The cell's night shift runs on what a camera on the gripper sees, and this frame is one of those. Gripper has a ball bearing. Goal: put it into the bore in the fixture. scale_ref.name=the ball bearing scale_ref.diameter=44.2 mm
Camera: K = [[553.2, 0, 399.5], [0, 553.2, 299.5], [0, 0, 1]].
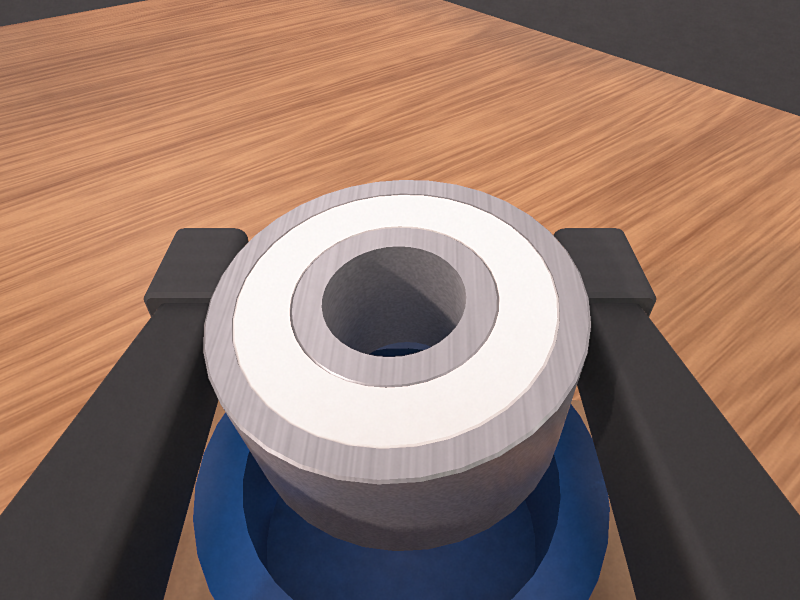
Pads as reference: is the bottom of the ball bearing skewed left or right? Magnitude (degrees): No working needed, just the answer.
right, 4°
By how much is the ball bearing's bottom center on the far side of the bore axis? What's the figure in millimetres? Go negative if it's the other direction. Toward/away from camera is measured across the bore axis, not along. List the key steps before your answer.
Bottom at (404, 389), bore at (401, 463)
Gap along the axis ≈ 7.7 mm
Pushed straight in, it lands at (404, 420)
Its miss has a component of 43.1 px to the far side
Scale that way ≈ 5.83 px/mm
Offset = 43.1 / 5.83 = 7.4 mm
=> 7.4
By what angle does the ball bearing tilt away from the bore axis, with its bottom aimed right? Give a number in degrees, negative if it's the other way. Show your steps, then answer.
Bottom at (404, 389)
20 mm back along its center line: (393, 299)
If it were straight, that would be at (405, 285)
The difference has a component of 11.7 px left
At about 8.46 px/mm, that's 11.7 / 8.46 = 1.4 mm
Its back end leans asin(1.4 / 20) = 4° that way, so its bottom points right
=> 4
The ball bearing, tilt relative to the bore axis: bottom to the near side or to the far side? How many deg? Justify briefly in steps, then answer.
Bottom at (404, 389)
20 mm back along its center line: (393, 299)
If it were straight, that would be at (405, 285)
The difference has a component of 13.6 px to the near side
At about 5.67 px/mm, that's 13.6 / 5.67 = 2.4 mm
Its back end leans asin(2.4 / 20) = 7° that way, so its bottom points to the far side
=> far side, 7°
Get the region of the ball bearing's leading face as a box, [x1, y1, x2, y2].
[252, 277, 562, 549]
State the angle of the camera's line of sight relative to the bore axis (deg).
31°
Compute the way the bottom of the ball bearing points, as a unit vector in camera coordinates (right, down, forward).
[0.07, 0.65, 0.76]
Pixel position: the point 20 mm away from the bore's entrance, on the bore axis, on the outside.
(401, 374)
